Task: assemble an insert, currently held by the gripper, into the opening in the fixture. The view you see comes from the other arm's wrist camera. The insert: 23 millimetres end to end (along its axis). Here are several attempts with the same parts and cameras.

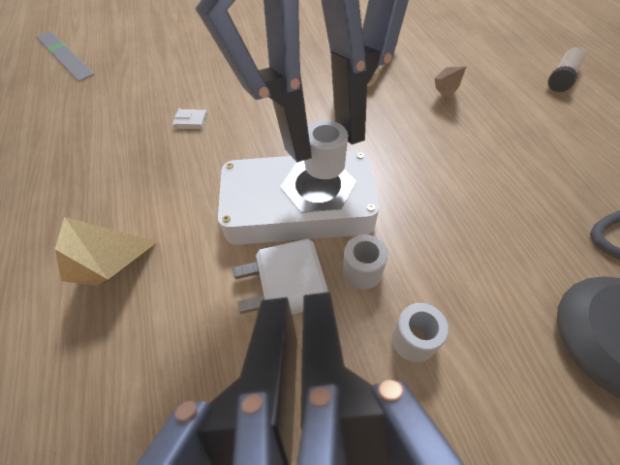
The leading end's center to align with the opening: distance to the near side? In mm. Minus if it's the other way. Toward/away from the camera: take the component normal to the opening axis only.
0
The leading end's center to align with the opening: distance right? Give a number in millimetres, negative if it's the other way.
-4
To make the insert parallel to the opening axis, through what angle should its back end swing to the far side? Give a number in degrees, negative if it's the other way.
-2.0
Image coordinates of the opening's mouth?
(318, 183)
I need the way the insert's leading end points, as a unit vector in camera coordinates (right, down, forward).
[0.01, 0.57, 0.82]

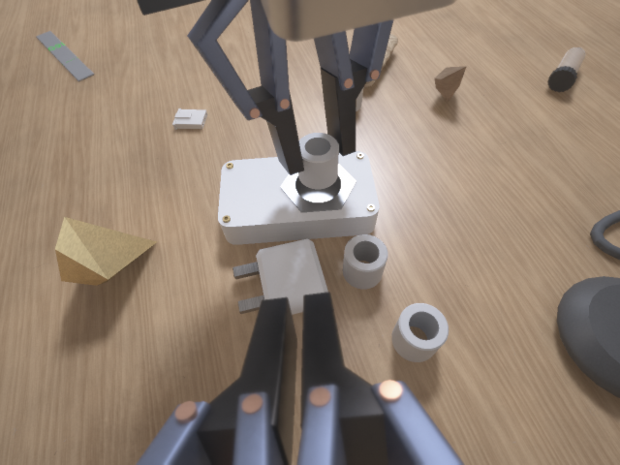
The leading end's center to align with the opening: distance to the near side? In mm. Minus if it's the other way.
0
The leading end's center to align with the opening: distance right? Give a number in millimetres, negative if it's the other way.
0
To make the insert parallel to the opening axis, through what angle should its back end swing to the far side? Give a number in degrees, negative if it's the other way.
0.0
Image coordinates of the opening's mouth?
(318, 183)
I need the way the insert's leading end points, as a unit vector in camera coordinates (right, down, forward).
[0.03, 0.54, 0.84]
